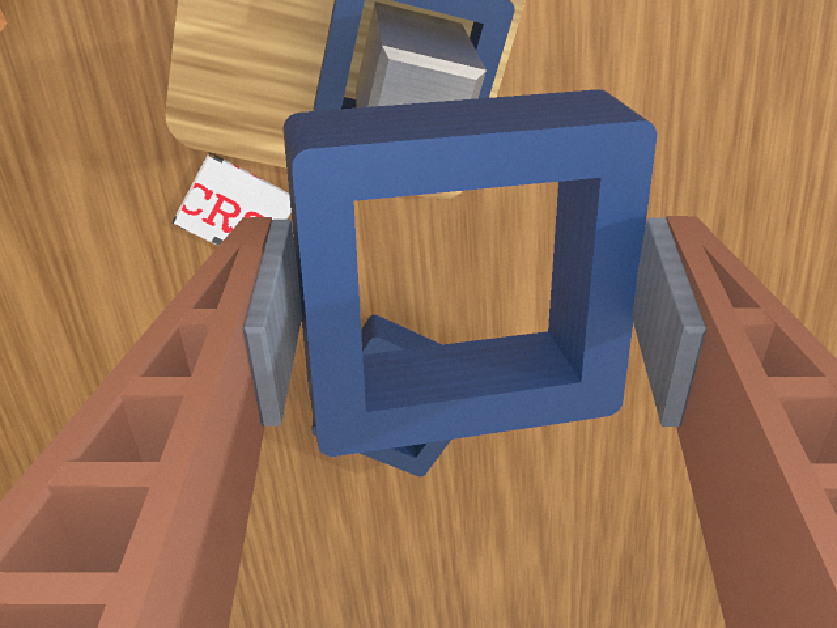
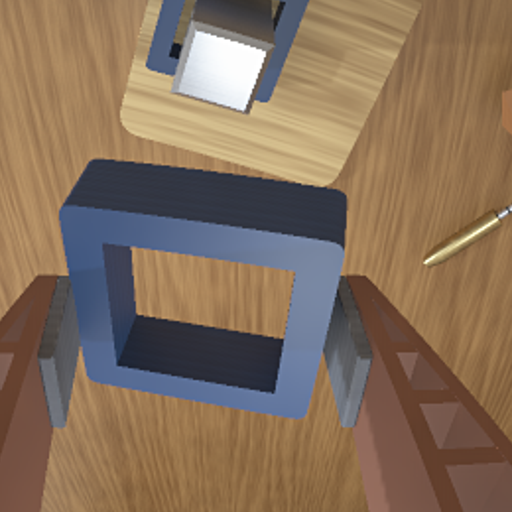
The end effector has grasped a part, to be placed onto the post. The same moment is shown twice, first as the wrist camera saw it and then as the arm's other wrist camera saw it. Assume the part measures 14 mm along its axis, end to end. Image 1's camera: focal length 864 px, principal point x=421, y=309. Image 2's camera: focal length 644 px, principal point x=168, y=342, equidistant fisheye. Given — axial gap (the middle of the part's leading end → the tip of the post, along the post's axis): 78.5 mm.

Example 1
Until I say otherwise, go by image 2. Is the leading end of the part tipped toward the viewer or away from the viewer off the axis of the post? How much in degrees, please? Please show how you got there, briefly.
If it were straight, the part would be seen about 41° from end-on
It's seen about 43° from end-on
Its rear end leans 43 - 41 = 2° away from the viewer, so its leading end points toward the viewer
So: Toward, 2°

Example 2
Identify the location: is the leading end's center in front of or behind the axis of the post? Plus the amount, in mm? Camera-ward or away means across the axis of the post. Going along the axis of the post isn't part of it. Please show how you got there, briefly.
Image 2: leading end at x=211, y=270, post at x=221, y=71
Image 1: leading end at x=452, y=252, post at x=422, y=112
Let g be the gap along the axis, d the offset away from image 2's camera, and s the offset to the right in image 2
s ≈ 2.2 mm
In image 2 it looks 36.2 mm out along the axis: 0.4 g + 0.92 d - 0.01 s = 36.2
In image 1 it looks 19.9 mm out along the axis: 0.32 g - 0.91 d - 0.27 s = 19.9
Solving: g = 78.7 mm, d = 5.2 mm
So: Behind, 5.2 mm

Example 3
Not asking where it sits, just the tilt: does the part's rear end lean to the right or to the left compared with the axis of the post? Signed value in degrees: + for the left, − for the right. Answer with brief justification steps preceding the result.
Leading end at x=211, y=270
10 mm back along its center line: x=200, y=307
If it were straight, that would be at x=207, y=308
The difference has a component of 7.4 px to the left
At about 5.74 px/mm, that's 7.4 / 5.74 = 1.3 mm
Its rear end leans asin(1.3 / 10) = 7° that way, so its leading end points to the right
So: 7

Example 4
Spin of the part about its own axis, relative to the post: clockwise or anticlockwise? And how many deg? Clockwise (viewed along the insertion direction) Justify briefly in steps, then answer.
Across its leading end, its midline runs from x=98, y=253 to x=329, y=289
Matched to the post, that would run from x=99, y=230 to x=320, y=310
So it's rolled about 15° anticlockwise
So: Anticlockwise, 15°
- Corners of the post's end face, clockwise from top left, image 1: x=389, y=58, x=476, y=79, x=452, y=162, x=369, y=144
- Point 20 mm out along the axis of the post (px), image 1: x=429, y=143
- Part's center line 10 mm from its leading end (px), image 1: x=470, y=285
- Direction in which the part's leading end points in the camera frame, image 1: [-0.21, -0.49, 0.85]
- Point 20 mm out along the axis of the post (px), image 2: x=217, y=103
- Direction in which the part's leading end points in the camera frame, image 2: [0.24, -0.73, 0.64]
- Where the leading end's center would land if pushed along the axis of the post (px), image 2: x=227, y=88
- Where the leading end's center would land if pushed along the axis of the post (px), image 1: x=412, y=90

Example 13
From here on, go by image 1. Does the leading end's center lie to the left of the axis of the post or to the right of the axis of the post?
Left
